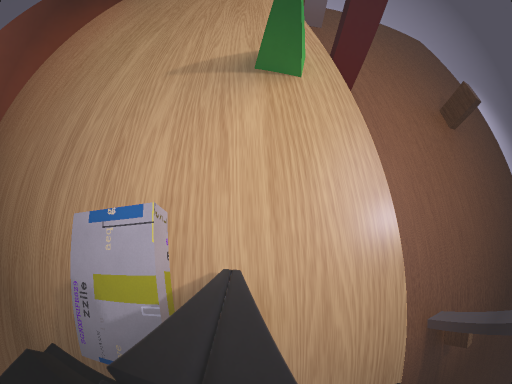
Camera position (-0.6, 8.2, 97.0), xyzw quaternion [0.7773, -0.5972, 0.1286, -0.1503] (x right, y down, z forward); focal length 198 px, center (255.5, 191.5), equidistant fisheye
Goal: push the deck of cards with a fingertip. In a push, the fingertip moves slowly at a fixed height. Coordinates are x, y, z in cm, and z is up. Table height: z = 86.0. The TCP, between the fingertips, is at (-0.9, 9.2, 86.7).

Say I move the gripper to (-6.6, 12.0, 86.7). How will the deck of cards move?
It slides, and turns clockwise by about 20° (seen from above).

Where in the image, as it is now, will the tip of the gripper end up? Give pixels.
(157, 347)

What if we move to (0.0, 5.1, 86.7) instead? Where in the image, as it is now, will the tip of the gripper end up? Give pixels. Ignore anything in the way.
(313, 272)
